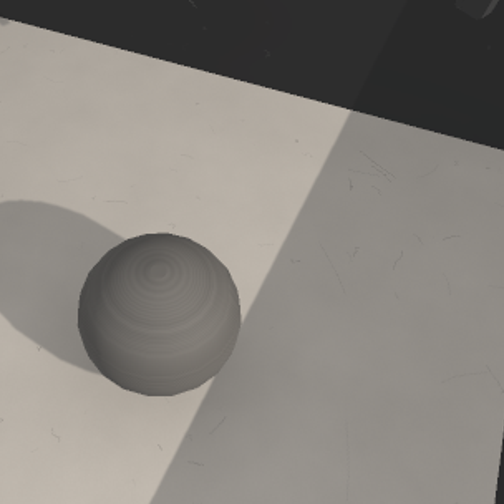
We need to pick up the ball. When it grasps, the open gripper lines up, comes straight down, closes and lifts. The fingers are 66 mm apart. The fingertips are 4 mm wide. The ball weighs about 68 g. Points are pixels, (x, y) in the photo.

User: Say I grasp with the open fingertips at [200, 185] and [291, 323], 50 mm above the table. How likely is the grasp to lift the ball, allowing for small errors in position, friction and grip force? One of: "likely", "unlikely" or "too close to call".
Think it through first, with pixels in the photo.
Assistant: Way in: clear.
Between the pads: nothing. They close 10 mm to the side of it.
Answer: unlikely
